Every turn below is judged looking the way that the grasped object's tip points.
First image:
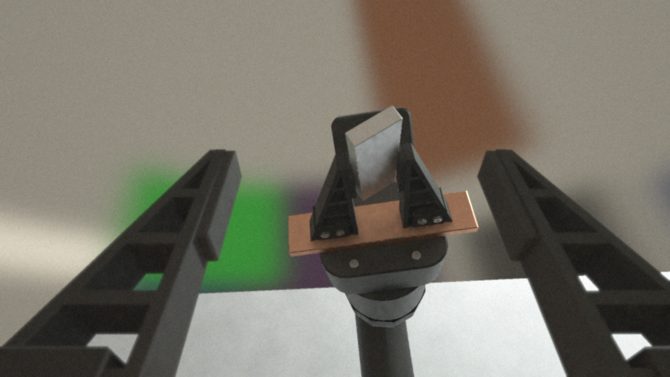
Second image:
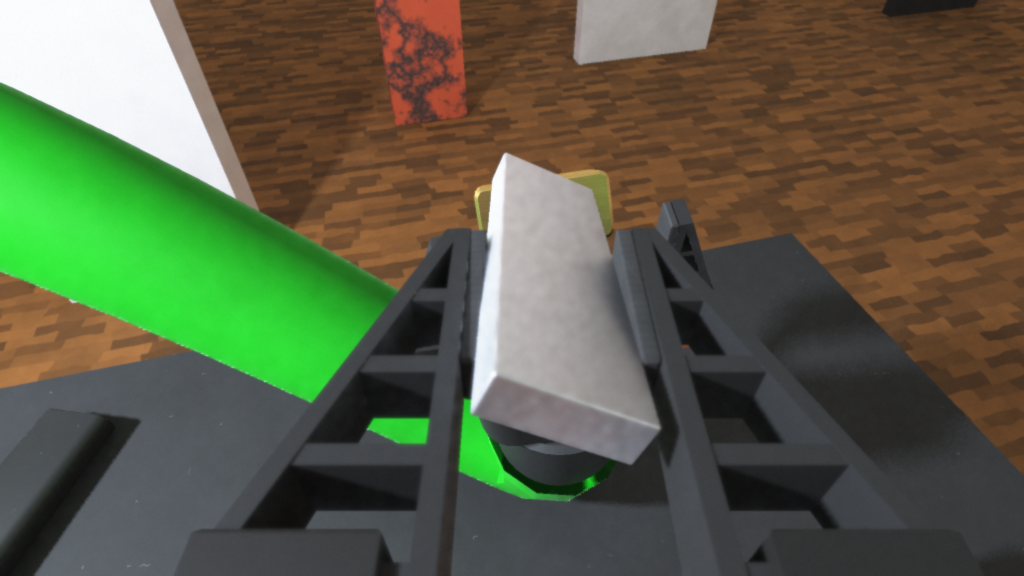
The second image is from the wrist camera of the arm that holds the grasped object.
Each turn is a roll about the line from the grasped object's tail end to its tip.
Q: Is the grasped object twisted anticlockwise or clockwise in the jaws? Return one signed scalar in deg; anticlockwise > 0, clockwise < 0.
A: -24
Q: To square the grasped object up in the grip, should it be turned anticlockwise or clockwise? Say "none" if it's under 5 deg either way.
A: Anticlockwise
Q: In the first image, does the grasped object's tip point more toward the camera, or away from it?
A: Toward
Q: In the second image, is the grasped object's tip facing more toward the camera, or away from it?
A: Away
